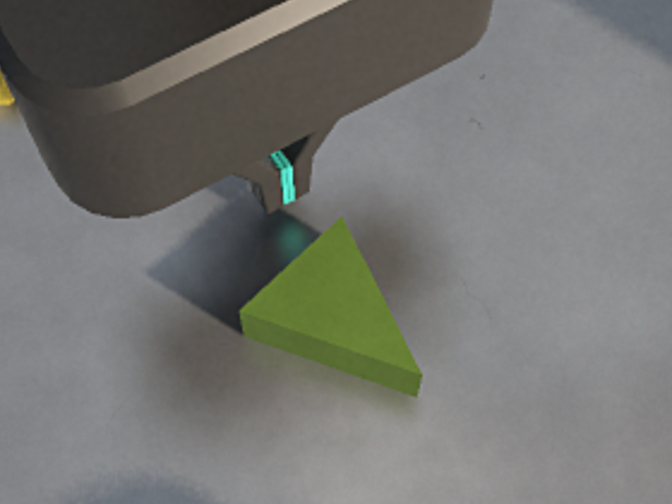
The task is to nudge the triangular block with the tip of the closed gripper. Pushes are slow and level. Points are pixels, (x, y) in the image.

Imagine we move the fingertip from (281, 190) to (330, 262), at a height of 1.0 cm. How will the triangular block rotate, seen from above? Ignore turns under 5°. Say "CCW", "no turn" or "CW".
CW
